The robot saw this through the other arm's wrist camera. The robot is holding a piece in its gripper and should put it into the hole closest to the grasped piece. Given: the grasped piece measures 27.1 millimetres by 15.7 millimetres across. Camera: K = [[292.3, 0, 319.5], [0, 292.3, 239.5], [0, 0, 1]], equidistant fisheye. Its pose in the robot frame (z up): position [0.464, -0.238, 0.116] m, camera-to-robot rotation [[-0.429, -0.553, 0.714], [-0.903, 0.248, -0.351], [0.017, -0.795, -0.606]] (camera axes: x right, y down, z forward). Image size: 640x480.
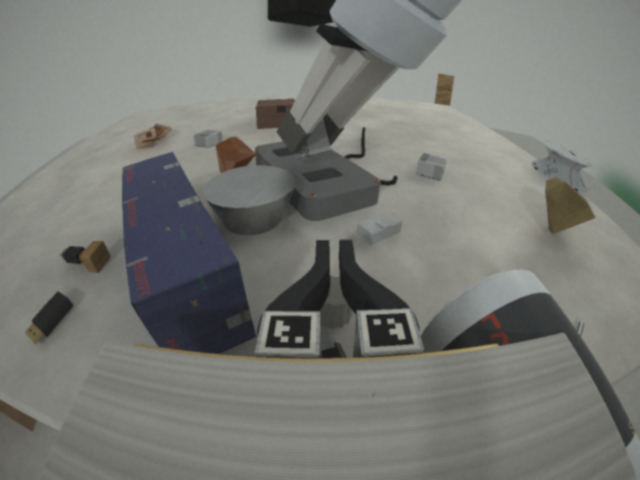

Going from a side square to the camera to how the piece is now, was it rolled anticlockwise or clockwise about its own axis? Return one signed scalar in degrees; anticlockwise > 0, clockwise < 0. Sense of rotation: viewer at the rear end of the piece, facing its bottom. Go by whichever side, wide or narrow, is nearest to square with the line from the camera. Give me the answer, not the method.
23
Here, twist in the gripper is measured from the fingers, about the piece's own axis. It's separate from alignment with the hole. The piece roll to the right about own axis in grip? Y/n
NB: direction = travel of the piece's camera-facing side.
no
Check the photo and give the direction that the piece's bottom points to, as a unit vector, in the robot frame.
[-0.40, -0.10, -0.91]
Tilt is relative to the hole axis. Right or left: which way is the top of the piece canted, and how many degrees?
Left, 15 degrees
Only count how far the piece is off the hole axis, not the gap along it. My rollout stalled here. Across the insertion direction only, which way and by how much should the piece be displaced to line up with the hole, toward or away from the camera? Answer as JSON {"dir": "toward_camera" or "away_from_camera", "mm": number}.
{"dir": "toward_camera", "mm": 13.9}
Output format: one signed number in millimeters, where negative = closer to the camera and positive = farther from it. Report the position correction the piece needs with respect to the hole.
-13.9
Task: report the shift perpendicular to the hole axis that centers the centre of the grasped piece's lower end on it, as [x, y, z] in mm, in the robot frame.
[-15.7, -0.6, 0.0]
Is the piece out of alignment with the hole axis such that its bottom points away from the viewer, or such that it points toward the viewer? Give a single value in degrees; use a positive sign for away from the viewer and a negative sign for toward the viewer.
-19
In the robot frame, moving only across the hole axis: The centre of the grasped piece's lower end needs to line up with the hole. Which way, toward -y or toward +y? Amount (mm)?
0.6 mm -y
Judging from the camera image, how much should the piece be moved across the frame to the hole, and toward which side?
7.3 mm toward the right
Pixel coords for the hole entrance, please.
[322, 174]
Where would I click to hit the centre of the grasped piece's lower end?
[313, 155]
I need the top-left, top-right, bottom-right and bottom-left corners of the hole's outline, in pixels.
[300, 173], [332, 167], [344, 175], [310, 182]
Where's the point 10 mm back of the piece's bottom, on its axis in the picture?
[310, 143]
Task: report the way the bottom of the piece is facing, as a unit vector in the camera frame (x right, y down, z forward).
[0.25, 0.92, 0.30]
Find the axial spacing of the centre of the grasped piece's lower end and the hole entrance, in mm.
11.2
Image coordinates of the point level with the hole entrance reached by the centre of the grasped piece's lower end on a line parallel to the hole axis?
[313, 167]
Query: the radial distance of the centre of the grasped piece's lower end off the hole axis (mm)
15.7
